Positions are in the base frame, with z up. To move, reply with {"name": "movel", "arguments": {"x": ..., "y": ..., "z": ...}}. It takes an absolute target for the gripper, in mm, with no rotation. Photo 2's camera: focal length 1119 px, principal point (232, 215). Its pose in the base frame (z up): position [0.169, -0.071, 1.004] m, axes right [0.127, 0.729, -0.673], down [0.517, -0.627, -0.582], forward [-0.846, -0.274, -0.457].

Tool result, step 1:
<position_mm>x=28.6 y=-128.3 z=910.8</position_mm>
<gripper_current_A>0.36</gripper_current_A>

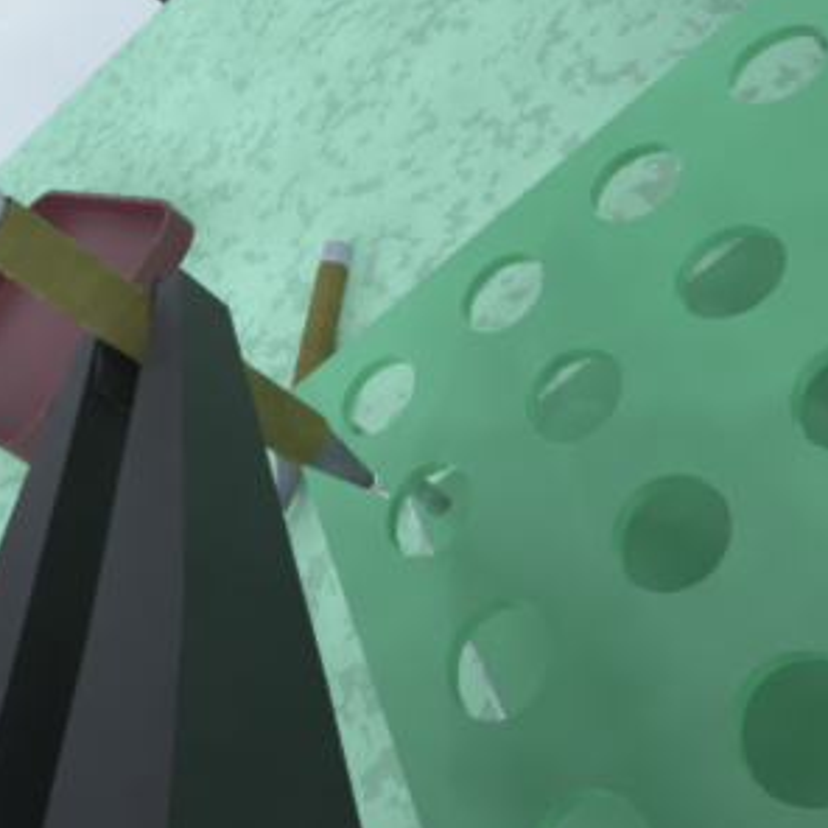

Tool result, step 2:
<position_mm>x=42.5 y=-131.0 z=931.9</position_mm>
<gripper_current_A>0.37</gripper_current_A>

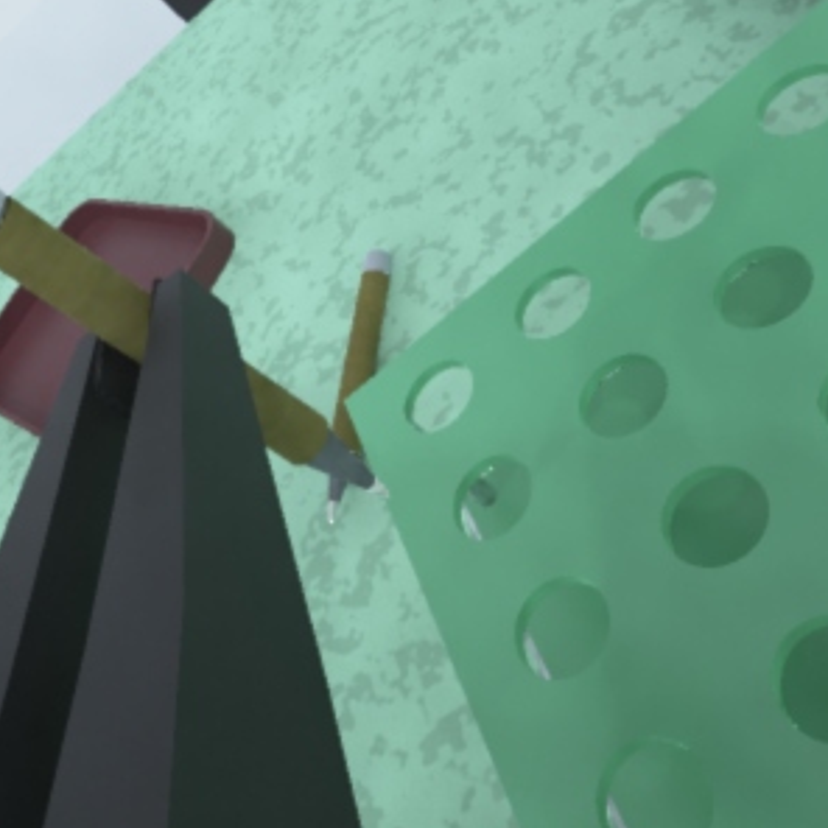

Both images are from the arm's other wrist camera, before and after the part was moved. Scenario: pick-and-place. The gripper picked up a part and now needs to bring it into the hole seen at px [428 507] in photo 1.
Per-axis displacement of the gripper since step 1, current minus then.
x=13.9 y=-2.7 z=21.1
